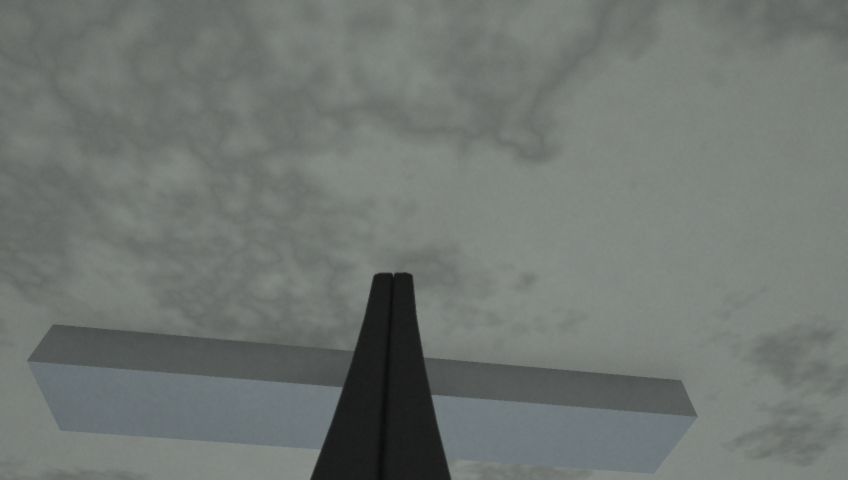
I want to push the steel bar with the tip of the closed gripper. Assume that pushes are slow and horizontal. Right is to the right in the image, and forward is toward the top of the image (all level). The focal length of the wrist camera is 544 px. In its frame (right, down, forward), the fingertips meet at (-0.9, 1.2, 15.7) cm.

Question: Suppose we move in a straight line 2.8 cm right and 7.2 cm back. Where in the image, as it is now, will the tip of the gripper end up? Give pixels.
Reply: (475, 425)

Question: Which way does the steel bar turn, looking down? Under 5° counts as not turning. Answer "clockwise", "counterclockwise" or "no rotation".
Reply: clockwise
